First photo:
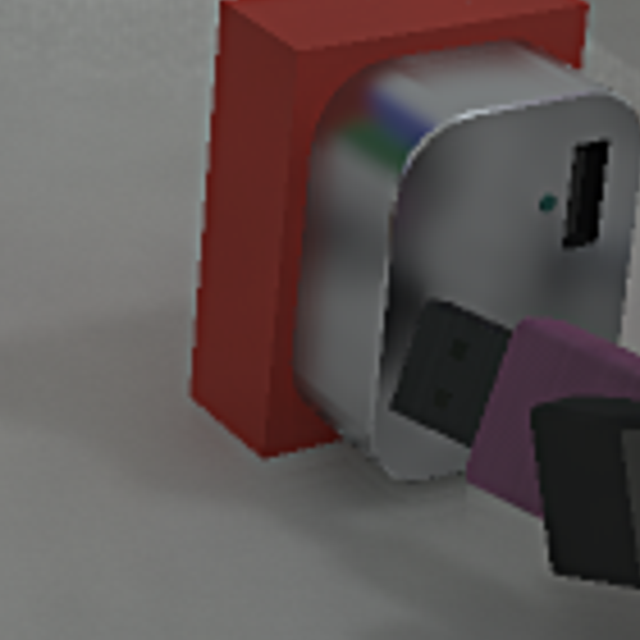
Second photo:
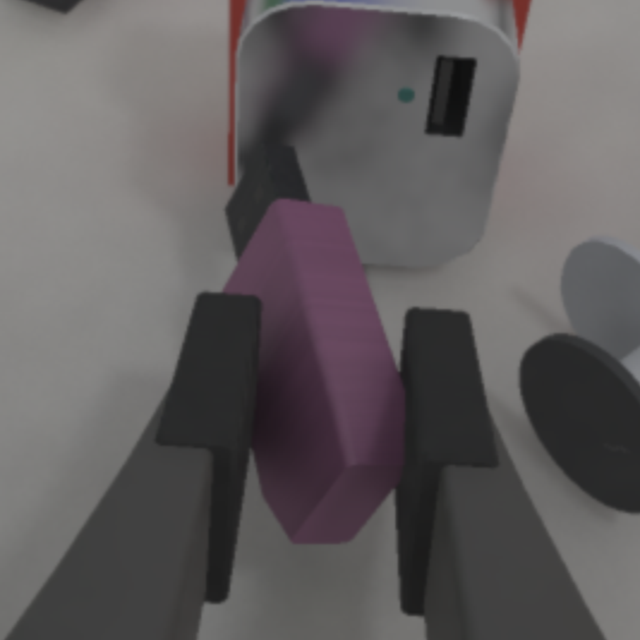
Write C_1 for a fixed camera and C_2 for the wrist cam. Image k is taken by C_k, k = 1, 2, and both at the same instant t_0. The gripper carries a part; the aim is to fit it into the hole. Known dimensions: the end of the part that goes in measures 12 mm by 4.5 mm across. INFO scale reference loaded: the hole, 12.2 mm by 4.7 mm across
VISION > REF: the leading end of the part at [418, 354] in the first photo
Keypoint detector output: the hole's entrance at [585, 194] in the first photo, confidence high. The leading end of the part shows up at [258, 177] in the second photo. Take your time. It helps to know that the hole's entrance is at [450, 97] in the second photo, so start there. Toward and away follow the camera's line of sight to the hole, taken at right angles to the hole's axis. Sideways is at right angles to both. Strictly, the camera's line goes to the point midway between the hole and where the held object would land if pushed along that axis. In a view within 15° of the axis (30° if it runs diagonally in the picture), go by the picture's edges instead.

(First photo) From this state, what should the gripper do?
Swing the part's rear end 9.3° toward the bottom of the picture and 14.2° to the near side, pivoting on its leading end. Turn it 21.7° counterclockwise, as seen from its rear end. Shift the part 24 mm toward the top of the picture and 10 mm to the far side. Then guide it straight in.

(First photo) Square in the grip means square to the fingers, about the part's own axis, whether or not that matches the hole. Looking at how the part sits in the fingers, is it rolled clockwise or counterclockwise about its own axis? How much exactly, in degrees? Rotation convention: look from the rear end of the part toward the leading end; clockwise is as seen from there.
21.9° clockwise

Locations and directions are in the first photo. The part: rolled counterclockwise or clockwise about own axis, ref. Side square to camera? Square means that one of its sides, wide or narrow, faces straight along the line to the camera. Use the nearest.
Counterclockwise
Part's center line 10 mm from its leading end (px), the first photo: [495, 391]
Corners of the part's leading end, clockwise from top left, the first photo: [425, 298], [449, 300], [410, 410], [387, 408]
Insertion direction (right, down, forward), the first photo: [-0.57, -0.33, 0.76]
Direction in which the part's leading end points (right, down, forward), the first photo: [-0.78, -0.30, 0.55]
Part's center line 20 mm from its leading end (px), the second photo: [294, 307]
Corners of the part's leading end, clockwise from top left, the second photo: [260, 139], [294, 145], [256, 213], [223, 209]
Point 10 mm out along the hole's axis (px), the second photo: [452, 156]
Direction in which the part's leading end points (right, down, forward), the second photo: [-0.27, -0.66, 0.70]
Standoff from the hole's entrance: 3 mm
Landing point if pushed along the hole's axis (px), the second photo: [260, 162]
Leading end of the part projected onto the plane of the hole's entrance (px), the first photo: [404, 343]
